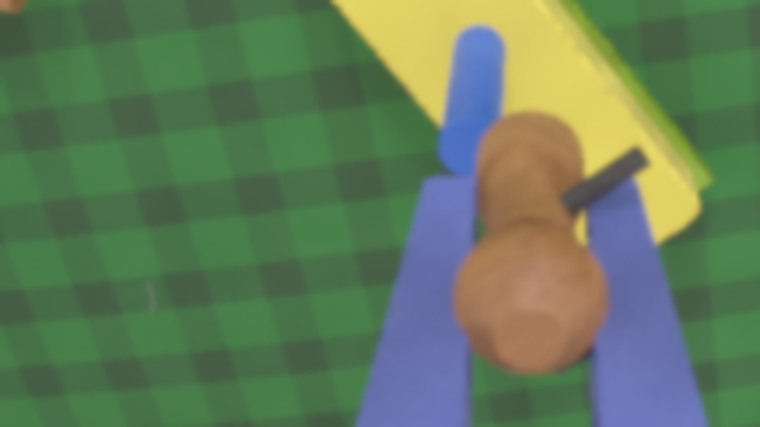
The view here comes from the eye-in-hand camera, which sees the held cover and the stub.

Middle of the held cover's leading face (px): [530, 158]
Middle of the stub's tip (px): [469, 148]
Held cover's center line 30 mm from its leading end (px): [530, 291]
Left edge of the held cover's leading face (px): [476, 155]
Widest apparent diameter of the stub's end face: 62 px
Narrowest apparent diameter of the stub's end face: 56 px
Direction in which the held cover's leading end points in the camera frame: [0.00, -0.33, 0.94]
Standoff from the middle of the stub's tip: 2.2 mm
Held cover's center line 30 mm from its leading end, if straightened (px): [530, 291]
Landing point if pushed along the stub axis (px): [530, 150]

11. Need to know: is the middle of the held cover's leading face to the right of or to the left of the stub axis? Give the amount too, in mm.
Right, 7.3 mm

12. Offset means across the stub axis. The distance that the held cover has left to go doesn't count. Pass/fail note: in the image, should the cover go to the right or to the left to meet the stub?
To the left

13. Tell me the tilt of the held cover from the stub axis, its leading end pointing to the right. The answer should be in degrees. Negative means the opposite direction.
0
